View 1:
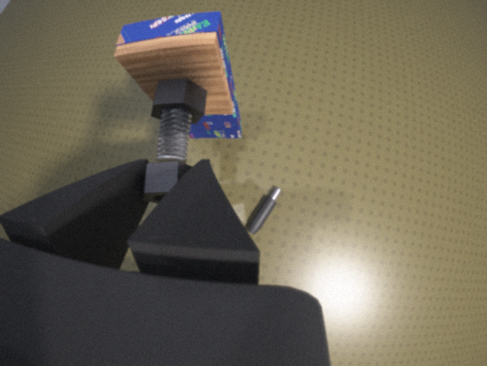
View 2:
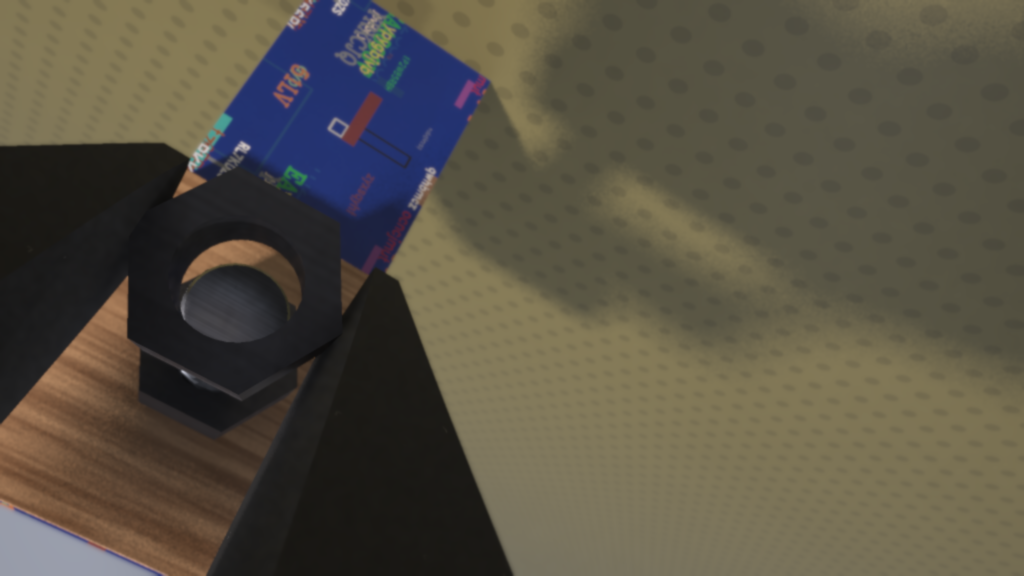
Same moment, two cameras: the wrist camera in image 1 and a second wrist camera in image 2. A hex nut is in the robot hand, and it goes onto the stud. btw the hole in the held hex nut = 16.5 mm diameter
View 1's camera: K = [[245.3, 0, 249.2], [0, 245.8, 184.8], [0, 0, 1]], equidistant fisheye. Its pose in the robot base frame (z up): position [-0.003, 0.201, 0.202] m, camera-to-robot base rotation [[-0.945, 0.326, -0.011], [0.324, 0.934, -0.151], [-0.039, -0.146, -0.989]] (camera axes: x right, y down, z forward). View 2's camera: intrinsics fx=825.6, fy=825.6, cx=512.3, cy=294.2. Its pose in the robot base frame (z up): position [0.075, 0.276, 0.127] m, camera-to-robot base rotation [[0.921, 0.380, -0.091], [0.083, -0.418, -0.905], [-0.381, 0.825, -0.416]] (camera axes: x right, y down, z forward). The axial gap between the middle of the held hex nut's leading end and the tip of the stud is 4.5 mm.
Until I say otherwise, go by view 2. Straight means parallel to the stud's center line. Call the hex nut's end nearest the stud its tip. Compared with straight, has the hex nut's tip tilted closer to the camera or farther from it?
Farther from the camera.
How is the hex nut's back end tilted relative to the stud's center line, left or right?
Left
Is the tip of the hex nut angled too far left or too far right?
Too far right
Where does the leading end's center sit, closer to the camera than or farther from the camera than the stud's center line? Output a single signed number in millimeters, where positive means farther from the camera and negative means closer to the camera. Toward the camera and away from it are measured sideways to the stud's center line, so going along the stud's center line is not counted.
+1
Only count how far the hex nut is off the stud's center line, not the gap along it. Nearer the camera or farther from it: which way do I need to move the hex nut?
Nearer the camera.
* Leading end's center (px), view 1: [171, 171]
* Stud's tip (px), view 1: [171, 161]
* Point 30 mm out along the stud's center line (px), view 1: [166, 225]
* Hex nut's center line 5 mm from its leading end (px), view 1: [171, 181]
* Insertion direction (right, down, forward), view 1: [0.03, -0.99, 0.14]
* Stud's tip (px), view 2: [237, 312]
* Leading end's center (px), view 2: [241, 296]
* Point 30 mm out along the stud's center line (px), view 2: [266, 250]
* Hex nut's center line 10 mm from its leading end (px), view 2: [239, 283]
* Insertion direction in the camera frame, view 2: [-0.41, 0.26, 0.88]
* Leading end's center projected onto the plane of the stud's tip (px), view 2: [238, 304]
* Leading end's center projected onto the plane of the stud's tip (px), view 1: [172, 162]
